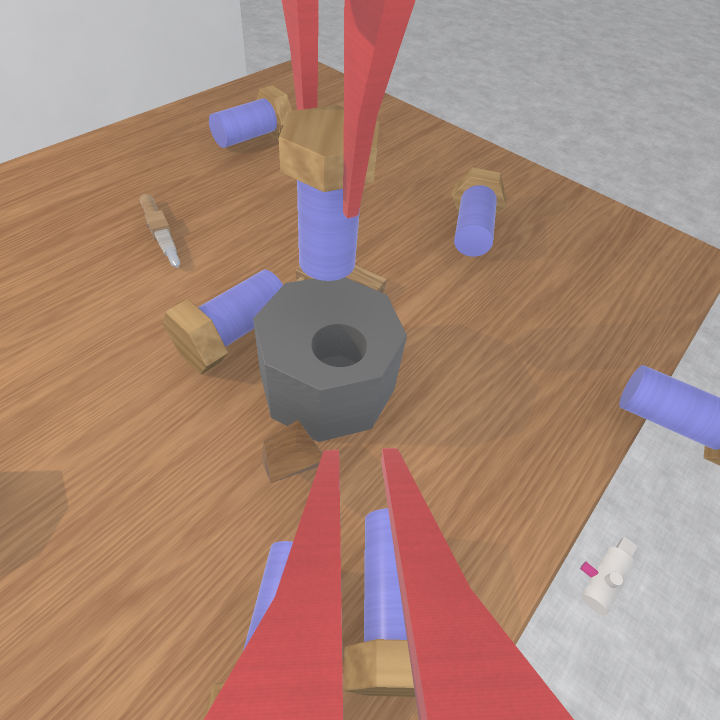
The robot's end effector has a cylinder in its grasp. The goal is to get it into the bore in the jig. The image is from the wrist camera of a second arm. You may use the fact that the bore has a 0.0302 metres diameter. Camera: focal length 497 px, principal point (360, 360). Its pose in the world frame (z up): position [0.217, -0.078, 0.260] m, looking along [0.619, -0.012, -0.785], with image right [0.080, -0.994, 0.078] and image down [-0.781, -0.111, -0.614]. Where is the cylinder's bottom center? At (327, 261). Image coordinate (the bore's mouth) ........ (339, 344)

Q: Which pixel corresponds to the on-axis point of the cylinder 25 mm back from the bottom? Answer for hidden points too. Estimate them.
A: (328, 222)
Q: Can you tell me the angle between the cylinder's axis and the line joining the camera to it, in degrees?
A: 50.1
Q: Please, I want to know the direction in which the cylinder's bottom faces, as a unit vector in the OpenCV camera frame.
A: [-0.07, 0.63, 0.77]
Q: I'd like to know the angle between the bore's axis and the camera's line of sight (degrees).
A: 39.8
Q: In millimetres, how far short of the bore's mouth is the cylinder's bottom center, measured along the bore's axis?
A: 29.8 mm
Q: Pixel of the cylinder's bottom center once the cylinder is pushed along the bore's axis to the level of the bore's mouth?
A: (325, 301)
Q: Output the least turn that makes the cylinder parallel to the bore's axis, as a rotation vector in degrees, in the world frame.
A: [0, -1, 0]
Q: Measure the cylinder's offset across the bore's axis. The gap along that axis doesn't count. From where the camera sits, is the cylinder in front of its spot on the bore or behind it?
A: behind
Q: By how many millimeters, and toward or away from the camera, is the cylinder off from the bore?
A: 31.8 mm away from the camera.
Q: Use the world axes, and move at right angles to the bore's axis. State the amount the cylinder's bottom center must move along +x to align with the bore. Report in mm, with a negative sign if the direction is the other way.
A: -31.0
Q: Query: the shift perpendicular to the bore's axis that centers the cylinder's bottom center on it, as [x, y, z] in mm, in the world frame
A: [-31.0, -11.1, 0.0]
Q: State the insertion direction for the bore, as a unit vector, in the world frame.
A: [0.00, 0.00, -1.00]
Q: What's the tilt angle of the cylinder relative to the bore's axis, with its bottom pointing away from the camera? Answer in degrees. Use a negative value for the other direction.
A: -1.1
